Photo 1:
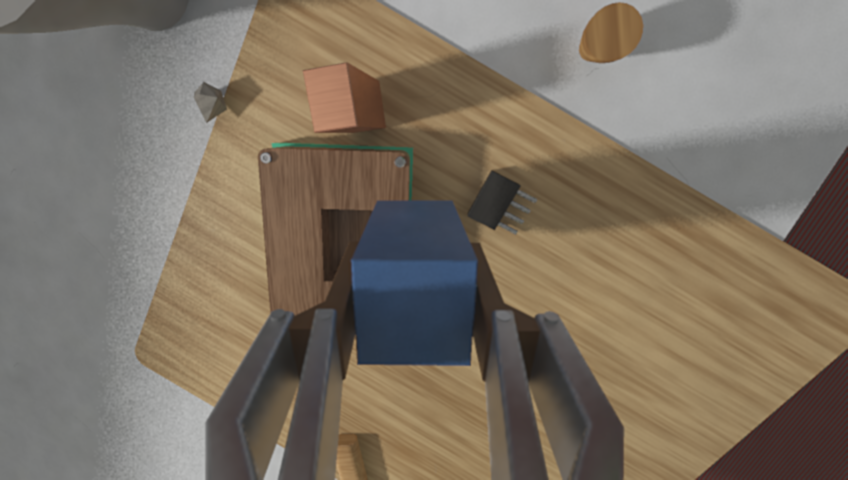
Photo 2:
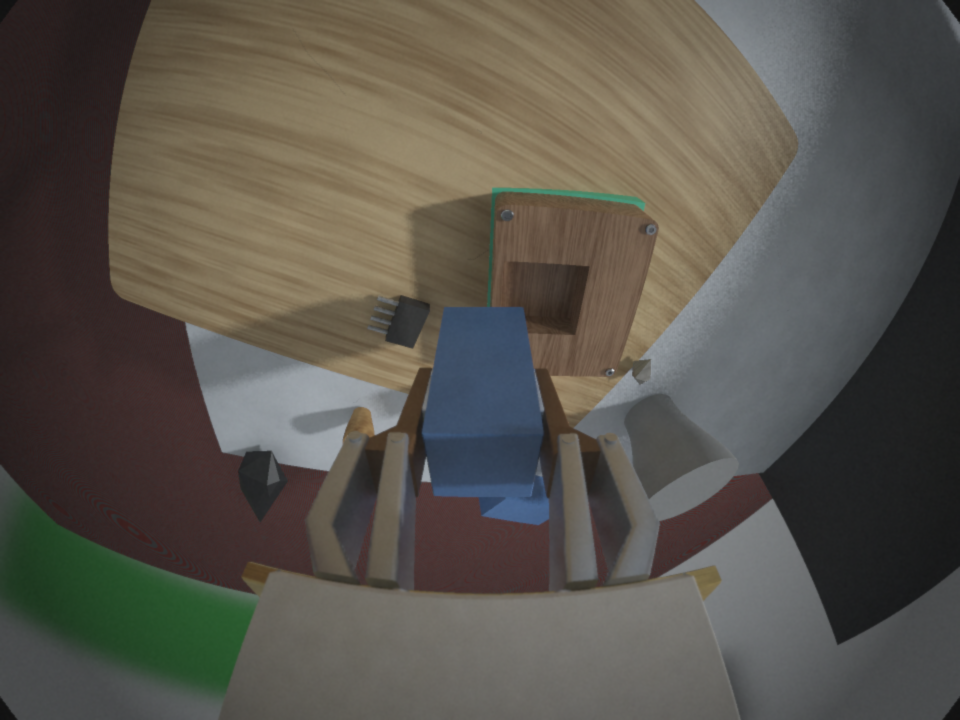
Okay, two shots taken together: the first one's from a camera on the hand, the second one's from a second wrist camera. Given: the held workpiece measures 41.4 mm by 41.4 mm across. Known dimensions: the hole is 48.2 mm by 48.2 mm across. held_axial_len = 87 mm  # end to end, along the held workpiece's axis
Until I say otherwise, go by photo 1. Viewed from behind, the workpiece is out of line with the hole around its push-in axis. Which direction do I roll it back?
Clockwise
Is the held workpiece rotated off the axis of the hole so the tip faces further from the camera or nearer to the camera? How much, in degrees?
nearer, 3°
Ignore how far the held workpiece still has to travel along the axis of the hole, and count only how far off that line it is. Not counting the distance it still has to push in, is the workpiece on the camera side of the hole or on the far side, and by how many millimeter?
On the camera side, 21.8 mm.
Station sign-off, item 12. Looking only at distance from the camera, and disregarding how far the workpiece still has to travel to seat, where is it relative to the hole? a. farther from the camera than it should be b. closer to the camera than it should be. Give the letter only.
b
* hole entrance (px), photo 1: (360, 247)
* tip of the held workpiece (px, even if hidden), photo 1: (414, 235)
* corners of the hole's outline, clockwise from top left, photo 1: (321, 208), (399, 211), (397, 283), (323, 281)
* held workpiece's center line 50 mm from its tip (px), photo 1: (414, 272)
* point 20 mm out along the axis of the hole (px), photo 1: (355, 257)
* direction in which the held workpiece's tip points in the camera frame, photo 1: [0.01, -0.31, 0.95]
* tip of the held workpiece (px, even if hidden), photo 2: (483, 338)
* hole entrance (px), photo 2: (542, 300)
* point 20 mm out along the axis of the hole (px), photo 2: (547, 319)
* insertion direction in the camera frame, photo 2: [0.01, -0.65, 0.76]
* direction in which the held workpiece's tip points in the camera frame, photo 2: [0.01, -0.61, 0.79]
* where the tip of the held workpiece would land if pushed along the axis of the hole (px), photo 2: (483, 318)
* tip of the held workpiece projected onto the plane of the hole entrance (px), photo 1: (414, 227)
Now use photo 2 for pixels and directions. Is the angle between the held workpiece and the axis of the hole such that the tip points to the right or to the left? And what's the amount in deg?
0°
